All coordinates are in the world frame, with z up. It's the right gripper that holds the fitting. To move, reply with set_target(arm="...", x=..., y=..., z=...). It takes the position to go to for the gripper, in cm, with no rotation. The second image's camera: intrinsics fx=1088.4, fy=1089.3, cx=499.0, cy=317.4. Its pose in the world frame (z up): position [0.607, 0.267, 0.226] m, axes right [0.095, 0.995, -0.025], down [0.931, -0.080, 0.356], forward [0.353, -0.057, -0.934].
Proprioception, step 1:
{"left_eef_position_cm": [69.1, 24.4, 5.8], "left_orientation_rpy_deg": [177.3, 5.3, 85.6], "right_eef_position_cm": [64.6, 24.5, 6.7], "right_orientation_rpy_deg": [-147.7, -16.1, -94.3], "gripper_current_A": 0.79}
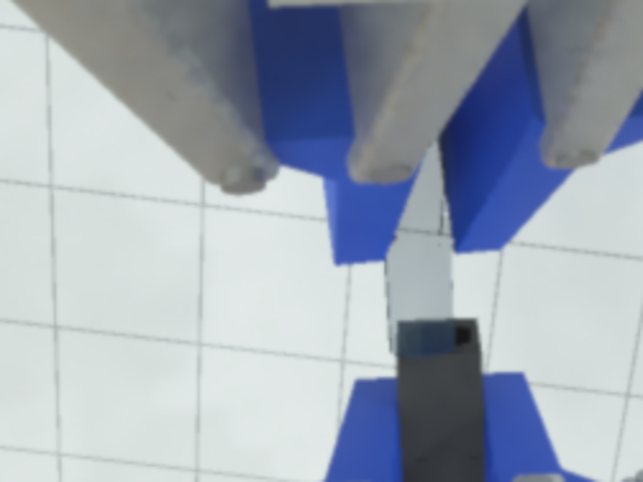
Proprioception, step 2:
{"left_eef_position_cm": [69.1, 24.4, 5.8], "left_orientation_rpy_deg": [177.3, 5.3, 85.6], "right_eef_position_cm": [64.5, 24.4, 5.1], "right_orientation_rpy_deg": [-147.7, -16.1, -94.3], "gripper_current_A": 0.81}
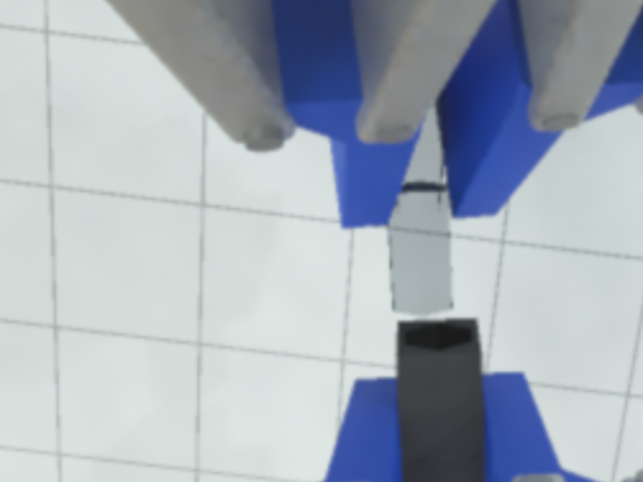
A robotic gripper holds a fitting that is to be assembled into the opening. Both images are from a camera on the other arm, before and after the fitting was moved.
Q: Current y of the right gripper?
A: 24.4
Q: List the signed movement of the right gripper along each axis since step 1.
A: [-0.1, -0.1, -1.6]
